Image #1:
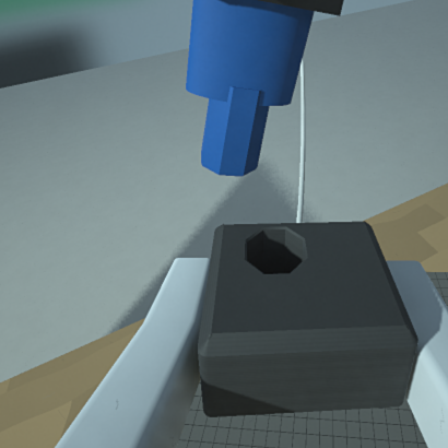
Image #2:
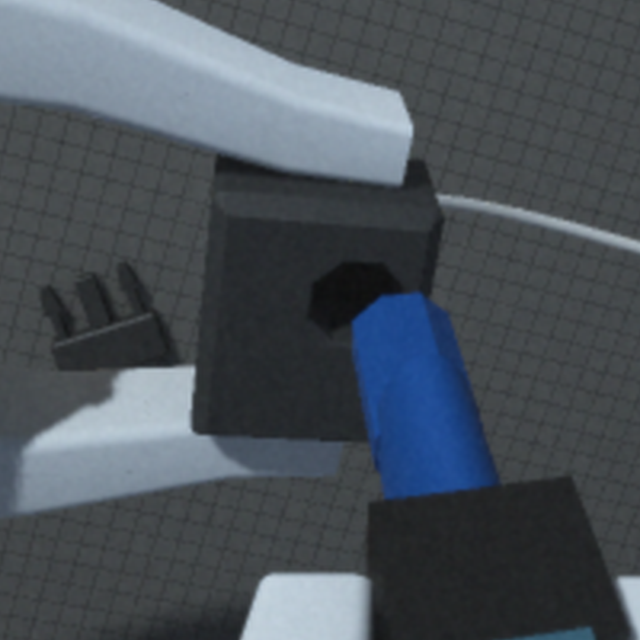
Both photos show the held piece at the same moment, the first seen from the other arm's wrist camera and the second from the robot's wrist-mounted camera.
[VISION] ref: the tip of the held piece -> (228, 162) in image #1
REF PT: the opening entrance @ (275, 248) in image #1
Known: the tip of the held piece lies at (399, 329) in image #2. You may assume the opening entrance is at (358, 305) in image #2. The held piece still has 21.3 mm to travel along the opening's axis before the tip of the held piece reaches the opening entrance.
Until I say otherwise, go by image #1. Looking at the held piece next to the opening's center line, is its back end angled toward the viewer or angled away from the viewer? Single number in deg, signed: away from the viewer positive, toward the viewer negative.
+5
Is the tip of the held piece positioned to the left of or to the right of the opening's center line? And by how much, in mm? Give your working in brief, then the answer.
Leading end at (228, 162), opening at (275, 248)
Gap along the axis ≈ 21.3 mm
Pushed straight in, it lands at (231, 243)
Its miss has a component of 44.6 px to the left
Scale that way ≈ 4.47 px/mm
Offset = 44.6 / 4.47 = 10.0 mm
=> left, 10.0 mm
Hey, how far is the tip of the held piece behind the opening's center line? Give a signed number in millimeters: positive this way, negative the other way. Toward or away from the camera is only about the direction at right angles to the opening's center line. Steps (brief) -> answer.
Image #1: leading end at (228, 162), opening at (275, 248)
Image #2: leading end at (399, 329), opening at (358, 305)
Let g be the gap along the axis, d the offset away from image #1's camera, and s the offset to the right in image #1
s ≈ -10.0 mm
In image #1 it looks 16.0 mm out along the axis: 0.71 g + 0.7 d + 0.06 s = 16.0
In image #2 it looks 4.3 mm across the axis (right is positive): 0.97 d - 0.25 s = 4.3
Solving: g = 21.6 mm, d = 1.9 mm
=> +1.9
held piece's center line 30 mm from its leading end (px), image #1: (253, 15)
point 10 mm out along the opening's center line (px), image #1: (276, 212)
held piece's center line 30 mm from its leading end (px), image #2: (455, 552)
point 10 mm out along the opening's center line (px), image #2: (364, 346)
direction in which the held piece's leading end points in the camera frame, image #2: [-0.18, -0.53, 0.83]
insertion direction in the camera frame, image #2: [-0.12, -0.37, 0.92]
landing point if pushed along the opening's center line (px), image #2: (381, 242)
